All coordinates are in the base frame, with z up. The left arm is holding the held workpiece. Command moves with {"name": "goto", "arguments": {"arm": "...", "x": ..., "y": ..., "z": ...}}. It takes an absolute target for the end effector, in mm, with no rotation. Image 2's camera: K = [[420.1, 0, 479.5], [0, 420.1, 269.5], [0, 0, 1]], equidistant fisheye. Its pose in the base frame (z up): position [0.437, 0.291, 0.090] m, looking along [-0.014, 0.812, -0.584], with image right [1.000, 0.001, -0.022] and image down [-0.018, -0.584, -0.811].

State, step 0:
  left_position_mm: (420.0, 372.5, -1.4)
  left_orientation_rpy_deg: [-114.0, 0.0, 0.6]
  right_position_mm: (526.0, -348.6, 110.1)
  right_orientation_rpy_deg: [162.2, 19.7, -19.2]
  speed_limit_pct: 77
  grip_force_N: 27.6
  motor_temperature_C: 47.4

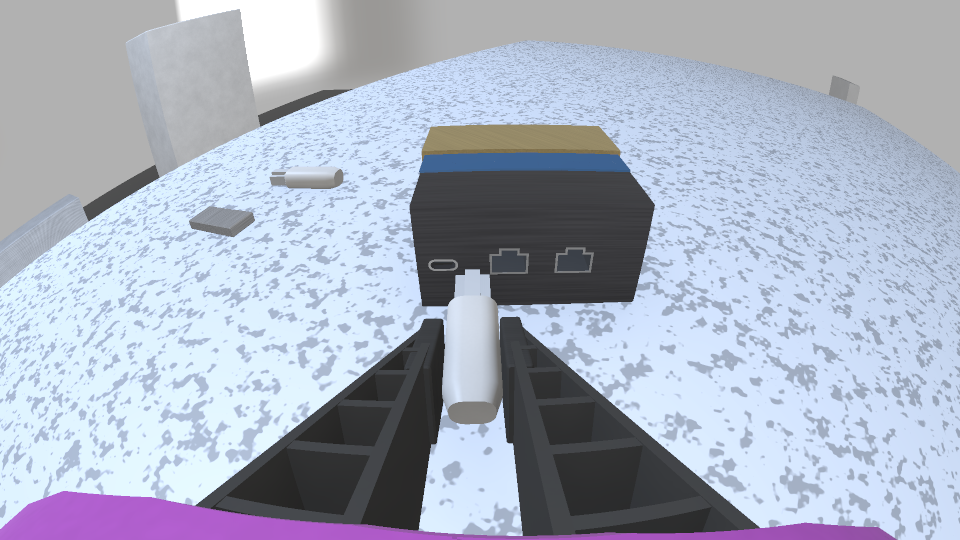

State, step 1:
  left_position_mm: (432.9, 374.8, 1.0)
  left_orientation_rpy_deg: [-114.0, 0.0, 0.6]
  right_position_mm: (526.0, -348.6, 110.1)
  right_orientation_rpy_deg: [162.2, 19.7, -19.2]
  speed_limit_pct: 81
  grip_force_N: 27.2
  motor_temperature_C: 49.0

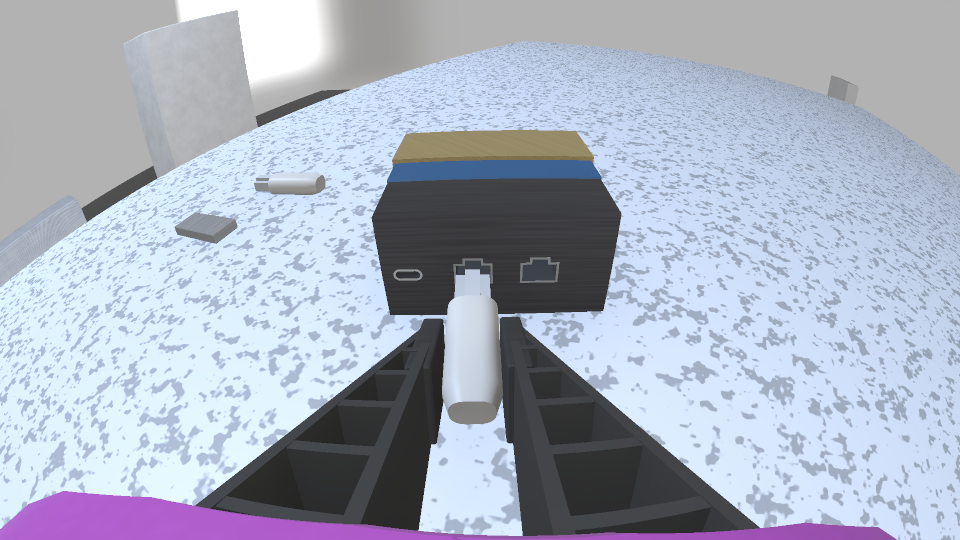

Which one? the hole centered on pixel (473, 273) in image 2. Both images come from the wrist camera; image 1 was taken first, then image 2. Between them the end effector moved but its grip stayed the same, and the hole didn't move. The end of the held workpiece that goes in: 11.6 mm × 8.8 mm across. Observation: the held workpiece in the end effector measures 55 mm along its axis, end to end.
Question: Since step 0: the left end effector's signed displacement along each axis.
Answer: (12.9, 2.3, 2.4)
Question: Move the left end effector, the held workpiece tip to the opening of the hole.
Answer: {"name": "goto", "arguments": {"arm": "left", "x": 433.0, "y": 379.6, "z": 1.0}}
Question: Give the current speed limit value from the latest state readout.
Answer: 81%
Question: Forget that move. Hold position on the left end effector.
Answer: {"name": "goto", "arguments": {"arm": "left", "x": 432.9, "y": 374.8, "z": 1.0}}
